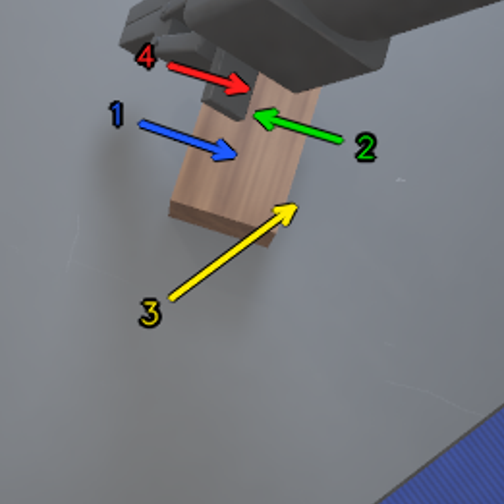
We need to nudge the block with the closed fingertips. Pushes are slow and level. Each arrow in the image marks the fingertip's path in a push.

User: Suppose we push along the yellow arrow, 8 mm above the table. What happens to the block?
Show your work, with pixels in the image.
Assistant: The push goes from [171, 297] to [293, 207].
In the image, it goes mostly right.
The center of mass is at [244, 150]. Projected to the push's height, it's at [242, 155].
The push's line passes below the center of mass.
Pushing right, below the center of mass, turns it counterclockwise.
Answer: It slides, and turns counterclockwise by about 35° (seen from above).
